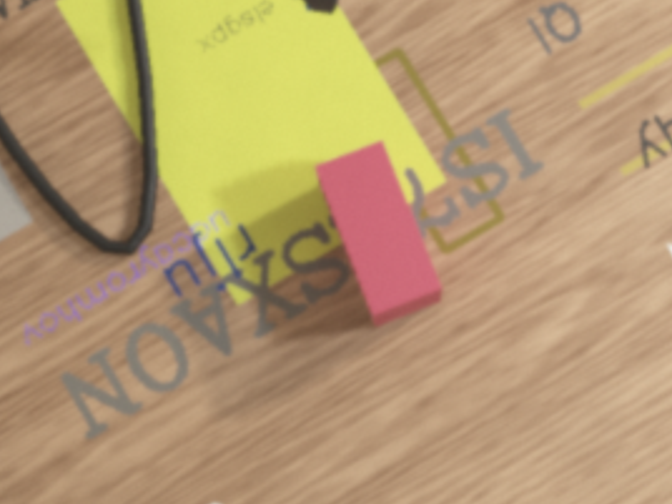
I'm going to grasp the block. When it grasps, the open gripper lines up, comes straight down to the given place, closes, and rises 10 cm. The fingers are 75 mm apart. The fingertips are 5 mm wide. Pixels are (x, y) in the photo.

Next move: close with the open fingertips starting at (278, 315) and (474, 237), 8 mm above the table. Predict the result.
It's held firmly, and lifts cleanly.
